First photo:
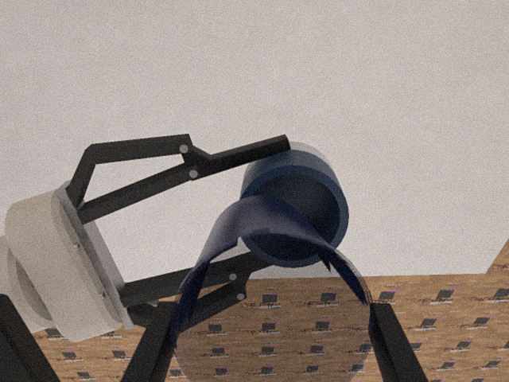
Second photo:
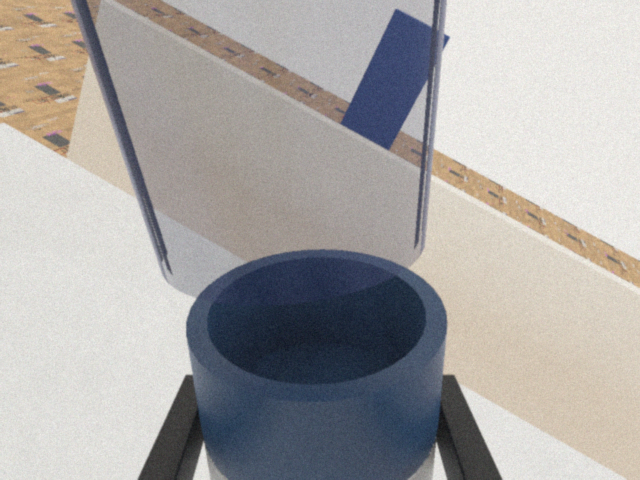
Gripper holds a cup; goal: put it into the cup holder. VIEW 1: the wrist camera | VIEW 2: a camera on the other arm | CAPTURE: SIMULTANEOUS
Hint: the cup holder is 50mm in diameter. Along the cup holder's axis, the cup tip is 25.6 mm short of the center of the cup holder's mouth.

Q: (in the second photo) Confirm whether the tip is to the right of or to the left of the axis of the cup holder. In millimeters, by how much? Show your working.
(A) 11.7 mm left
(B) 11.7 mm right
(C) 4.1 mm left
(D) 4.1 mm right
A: Tip at [293, 244], cup holder at [316, 309]
Gap along the axis ≈ 25.6 mm
Pushed straight in, it lands at [299, 355]
Its miss has a component of 18.8 px left
Scale that way ≈ 4.6 px/mm
Offset = 18.8 / 4.6 = 4.1 mm
Final answer: C
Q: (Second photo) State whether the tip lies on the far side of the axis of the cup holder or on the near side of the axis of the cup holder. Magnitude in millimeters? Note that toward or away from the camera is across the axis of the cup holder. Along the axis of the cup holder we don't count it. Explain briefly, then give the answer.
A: The second photo: tip at [293, 244], cup holder at [316, 309]
The first photo: tip at [259, 243], cup holder at [292, 218]
Let g be the gap along the axis, d the offset away from the second photo's camera, and s the offset to the right in the second photo
s ≈ -4.1 mm
In the second photo it looks 12.1 mm out along the axis: 0.82 g + 0.57 d + 0.01 s = 12.1
In the first photo it looks -16.5 mm across the axis (right is positive): 0.97 d + 0.22 s = -16.5
Solving: g = 26.0 mm, d = -16.1 mm
Final answer: Near side, 16.1 mm
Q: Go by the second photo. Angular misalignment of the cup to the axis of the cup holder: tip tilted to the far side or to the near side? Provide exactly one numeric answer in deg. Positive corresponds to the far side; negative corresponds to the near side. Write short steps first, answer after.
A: If it were straight, the cup would be seen about 62° from end-on
It's seen about 69° from end-on
Its back end leans 69 - 62 = 7° to the far side, so its tip points to the near side
Final answer: -7
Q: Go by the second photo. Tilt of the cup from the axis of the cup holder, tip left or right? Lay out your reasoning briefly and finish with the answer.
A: Tip at [293, 244]
30 mm back along its center line: [274, 74]
If it were straight, that would be at [284, 76]
The difference has a component of 10.8 px left
At about 6.2 px/mm, that's 10.8 / 6.2 = 1.7 mm
Its back end leans asin(1.7 / 30) = 3° that way, so its tip points right
Final answer: Right
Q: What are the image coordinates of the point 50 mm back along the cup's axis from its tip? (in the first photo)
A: [268, 295]
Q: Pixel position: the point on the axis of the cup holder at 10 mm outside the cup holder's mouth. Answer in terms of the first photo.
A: [293, 227]
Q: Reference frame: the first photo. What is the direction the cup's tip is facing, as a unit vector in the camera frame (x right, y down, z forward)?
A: [-0.05, -0.26, 0.96]
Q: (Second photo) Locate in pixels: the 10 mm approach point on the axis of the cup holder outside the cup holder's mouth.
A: [315, 272]
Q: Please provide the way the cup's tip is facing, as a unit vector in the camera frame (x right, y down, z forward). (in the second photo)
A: [0.09, 0.93, 0.35]
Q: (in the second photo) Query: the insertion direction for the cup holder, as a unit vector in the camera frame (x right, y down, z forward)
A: [0.03, 0.89, 0.46]
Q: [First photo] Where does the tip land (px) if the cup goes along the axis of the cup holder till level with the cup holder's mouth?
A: [261, 221]
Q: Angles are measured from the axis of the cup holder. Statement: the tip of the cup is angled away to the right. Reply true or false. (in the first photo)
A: false
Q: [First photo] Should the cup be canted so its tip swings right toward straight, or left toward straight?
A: Right
